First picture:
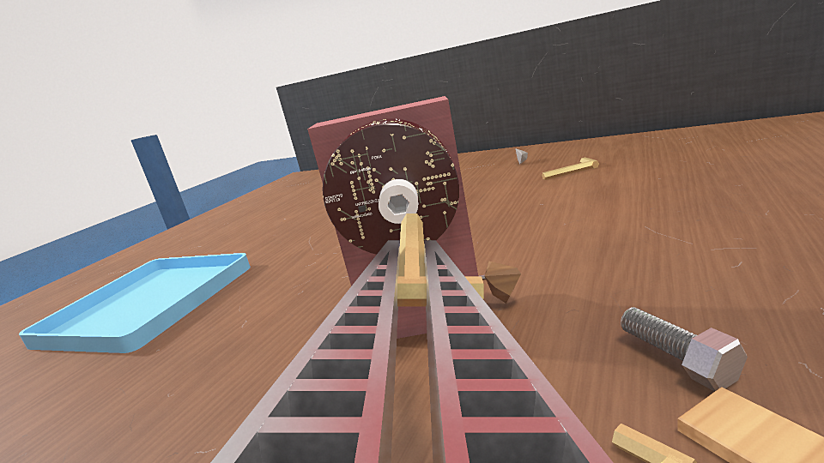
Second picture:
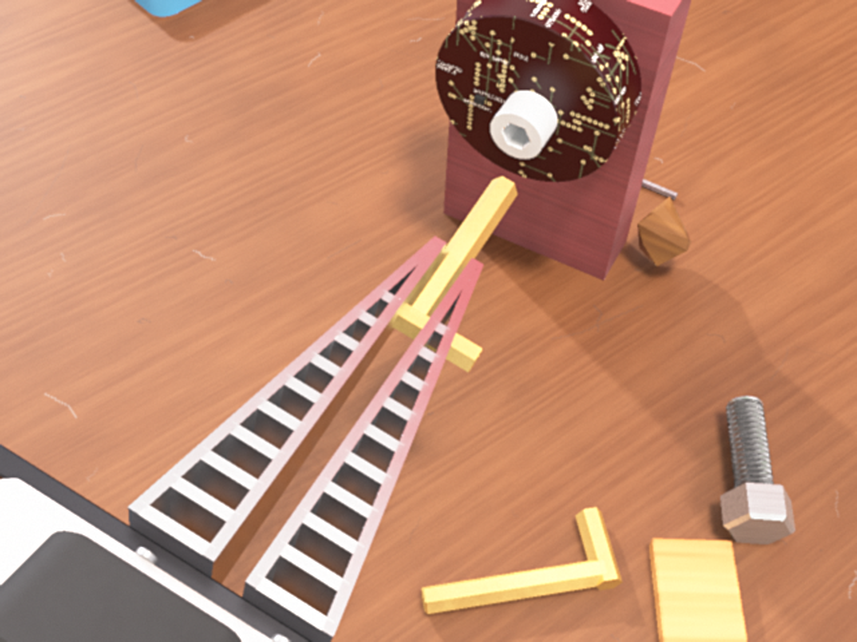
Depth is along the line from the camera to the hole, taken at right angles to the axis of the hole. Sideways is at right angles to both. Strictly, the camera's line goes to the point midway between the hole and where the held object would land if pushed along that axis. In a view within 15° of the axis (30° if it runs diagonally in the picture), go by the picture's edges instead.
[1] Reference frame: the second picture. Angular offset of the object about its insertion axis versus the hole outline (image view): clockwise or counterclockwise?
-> clockwise

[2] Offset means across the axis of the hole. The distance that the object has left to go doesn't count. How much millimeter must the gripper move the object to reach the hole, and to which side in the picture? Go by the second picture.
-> 5.9 mm to the left

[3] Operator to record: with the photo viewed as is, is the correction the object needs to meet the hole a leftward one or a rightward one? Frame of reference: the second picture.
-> Leftward

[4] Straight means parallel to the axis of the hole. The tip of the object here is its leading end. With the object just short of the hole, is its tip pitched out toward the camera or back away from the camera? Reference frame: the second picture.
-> Out toward the camera

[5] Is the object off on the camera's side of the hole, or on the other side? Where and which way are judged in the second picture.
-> the other side

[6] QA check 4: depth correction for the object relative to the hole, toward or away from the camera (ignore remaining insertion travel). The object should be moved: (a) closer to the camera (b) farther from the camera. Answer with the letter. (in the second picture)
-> a

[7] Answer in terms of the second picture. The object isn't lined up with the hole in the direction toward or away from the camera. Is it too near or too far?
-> Too far
